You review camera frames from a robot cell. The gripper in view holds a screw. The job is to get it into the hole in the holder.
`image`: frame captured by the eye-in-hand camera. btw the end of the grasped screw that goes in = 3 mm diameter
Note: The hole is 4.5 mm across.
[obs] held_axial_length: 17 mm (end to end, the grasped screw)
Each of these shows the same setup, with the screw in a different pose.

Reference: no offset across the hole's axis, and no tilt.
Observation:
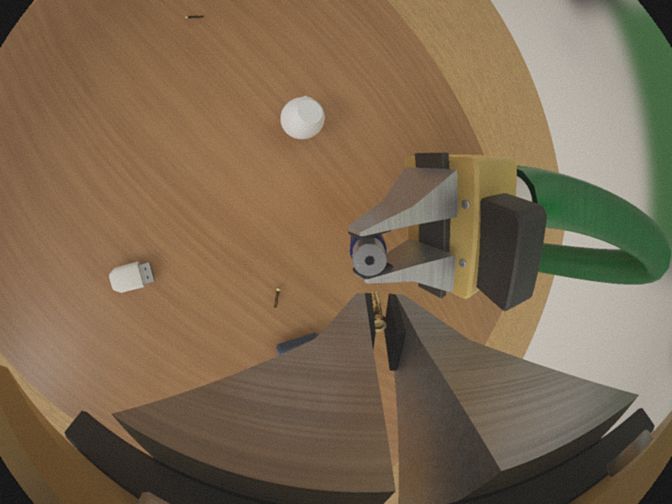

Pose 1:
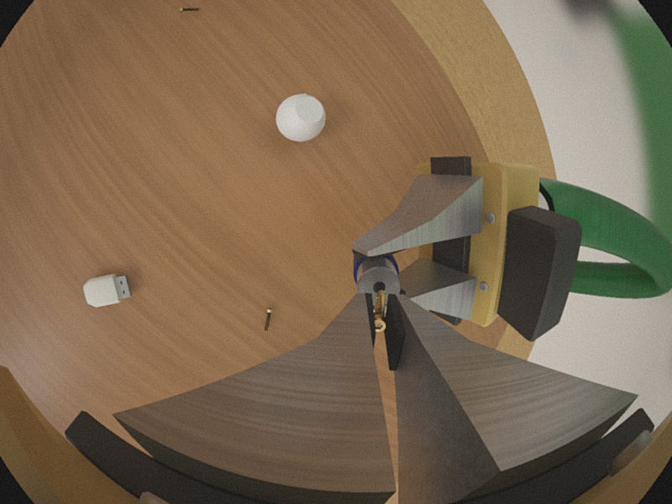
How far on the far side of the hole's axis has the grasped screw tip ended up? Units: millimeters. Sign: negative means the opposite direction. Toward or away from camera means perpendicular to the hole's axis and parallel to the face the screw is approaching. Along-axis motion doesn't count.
0.1
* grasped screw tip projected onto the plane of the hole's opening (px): (380,287)

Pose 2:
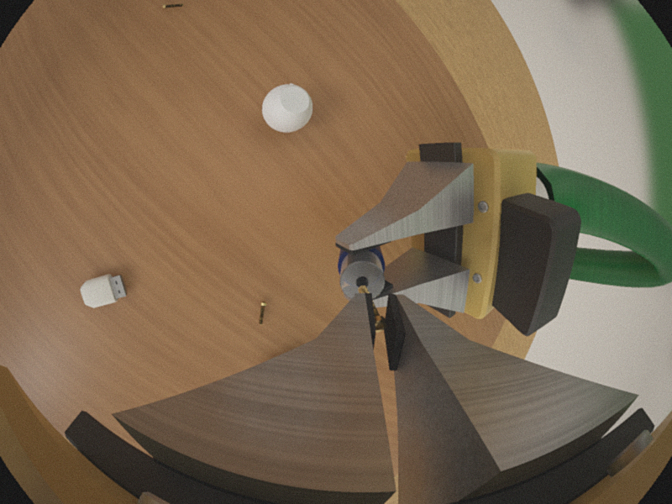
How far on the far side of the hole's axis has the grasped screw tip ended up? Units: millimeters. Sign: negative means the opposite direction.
0.5
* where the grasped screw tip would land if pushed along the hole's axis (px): (362,283)
